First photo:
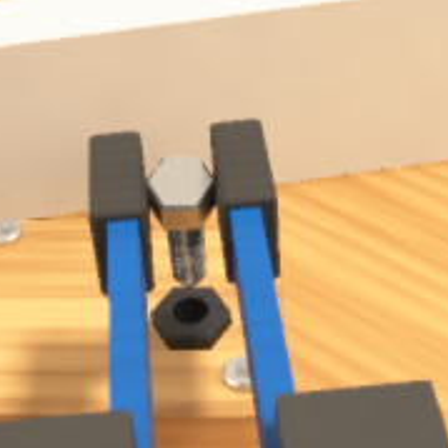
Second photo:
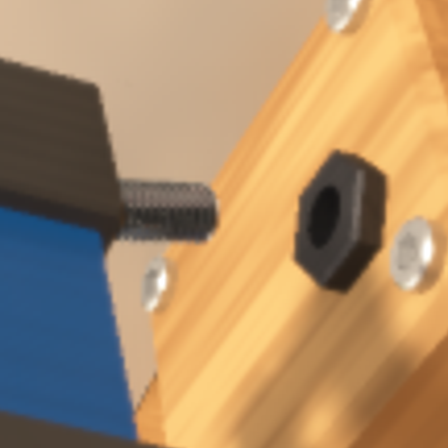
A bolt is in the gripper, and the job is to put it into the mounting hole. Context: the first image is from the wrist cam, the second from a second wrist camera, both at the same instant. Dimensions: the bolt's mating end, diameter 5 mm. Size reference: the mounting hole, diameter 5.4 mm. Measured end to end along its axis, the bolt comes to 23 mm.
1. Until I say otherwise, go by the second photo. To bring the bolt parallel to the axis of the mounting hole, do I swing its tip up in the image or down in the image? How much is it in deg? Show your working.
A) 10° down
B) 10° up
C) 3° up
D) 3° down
Tip at (203, 213)
10 mm back along its center line: (97, 209)
If it were straight, that would be at (87, 183)
The difference has a component of 22.0 px down in the image
At about 12.89 px/mm, that's 22.0 / 12.89 = 1.7 mm
Its back end leans asin(1.7 / 10) = 10° that way, so its tip points up in the image
=> A
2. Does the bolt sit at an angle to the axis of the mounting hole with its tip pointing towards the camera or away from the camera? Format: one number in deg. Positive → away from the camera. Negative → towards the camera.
15
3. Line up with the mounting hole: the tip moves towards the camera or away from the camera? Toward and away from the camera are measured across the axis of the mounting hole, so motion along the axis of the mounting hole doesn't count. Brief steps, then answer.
The second photo: tip at (203, 213), mounting hole at (324, 216)
The first photo: tip at (189, 271), mounting hole at (190, 310)
Let g be the gap along the axis, d the offset away from the second photo's camera, and s the offset downward in the second photo
s ≈ 2.2 mm
In the second photo it looks 9.2 mm out along the axis: 0.9 g + 0.44 d = 9.2
In the first photo it looks 0.4 mm across the axis (right is positive): -0.57 d - 0.82 s = 0.4
Solving: g = 12.1 mm, d = -3.9 mm
=> Away
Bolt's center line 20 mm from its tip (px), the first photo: (181, 193)
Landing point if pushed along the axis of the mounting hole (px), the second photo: (338, 247)
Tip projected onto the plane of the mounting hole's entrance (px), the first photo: (195, 332)
